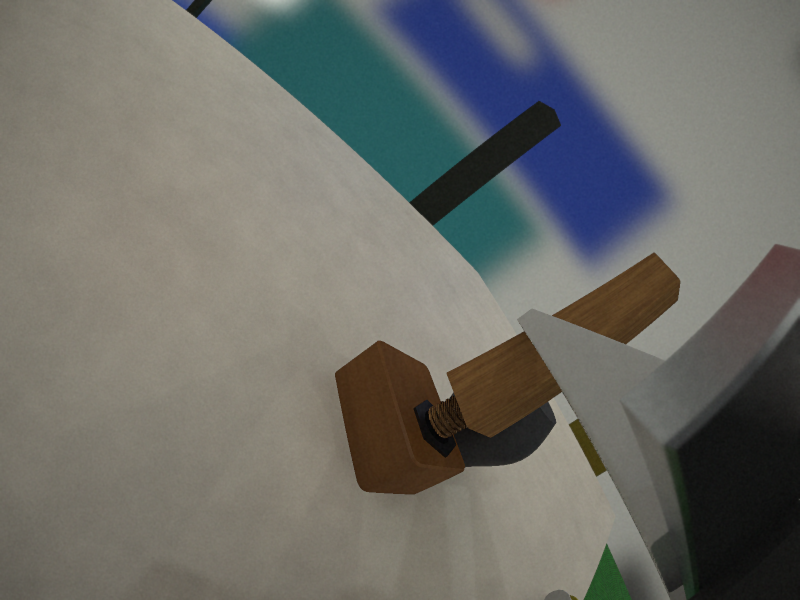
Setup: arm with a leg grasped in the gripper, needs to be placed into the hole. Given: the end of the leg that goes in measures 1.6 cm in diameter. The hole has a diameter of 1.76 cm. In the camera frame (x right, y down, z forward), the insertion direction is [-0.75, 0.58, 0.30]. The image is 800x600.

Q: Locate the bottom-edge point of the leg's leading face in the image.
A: (445, 437)
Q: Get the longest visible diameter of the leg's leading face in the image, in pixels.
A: 32 px
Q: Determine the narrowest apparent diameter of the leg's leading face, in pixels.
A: 12 px
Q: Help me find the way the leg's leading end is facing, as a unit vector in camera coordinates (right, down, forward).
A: [-0.79, 0.55, 0.27]
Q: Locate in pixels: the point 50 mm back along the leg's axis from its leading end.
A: (538, 366)
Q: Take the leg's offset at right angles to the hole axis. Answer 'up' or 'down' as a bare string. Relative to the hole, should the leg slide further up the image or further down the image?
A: down
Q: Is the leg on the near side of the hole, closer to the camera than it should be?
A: Yes
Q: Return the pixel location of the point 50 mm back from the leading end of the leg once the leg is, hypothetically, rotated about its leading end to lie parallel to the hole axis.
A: (535, 362)
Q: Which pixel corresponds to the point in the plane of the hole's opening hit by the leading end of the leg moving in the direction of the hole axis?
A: (432, 426)
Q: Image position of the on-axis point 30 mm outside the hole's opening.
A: (492, 393)
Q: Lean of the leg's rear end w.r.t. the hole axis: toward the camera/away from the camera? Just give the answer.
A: Away
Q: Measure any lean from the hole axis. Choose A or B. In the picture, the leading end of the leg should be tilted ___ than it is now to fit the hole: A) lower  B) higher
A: A
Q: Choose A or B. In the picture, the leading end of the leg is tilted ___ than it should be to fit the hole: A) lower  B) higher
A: B
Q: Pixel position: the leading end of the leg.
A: (437, 423)
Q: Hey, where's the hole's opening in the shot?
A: (436, 426)
